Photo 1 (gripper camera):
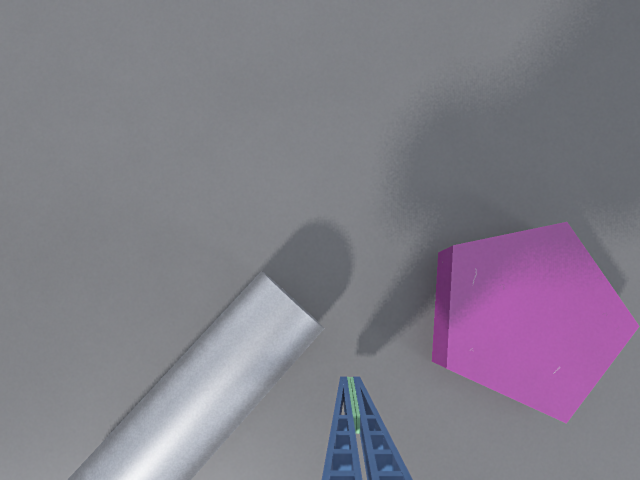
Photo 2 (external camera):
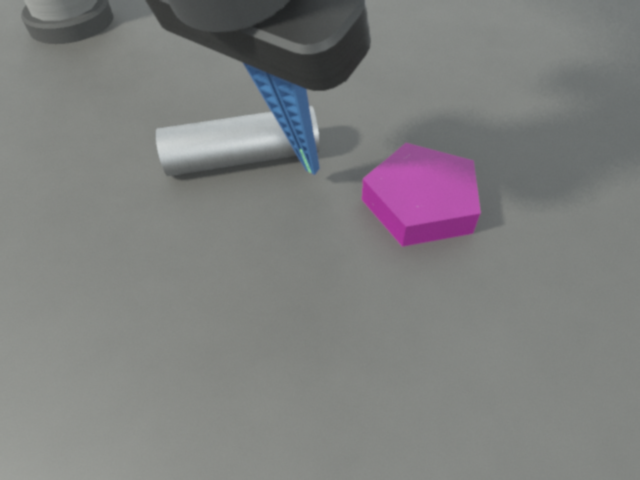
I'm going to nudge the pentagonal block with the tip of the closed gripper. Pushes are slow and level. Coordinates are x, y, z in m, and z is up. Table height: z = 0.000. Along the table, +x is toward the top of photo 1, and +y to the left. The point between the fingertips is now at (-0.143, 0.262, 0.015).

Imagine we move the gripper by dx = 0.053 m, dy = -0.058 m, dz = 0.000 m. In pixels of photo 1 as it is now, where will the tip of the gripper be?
(479, 258)

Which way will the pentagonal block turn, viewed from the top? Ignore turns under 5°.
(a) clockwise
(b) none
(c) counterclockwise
a
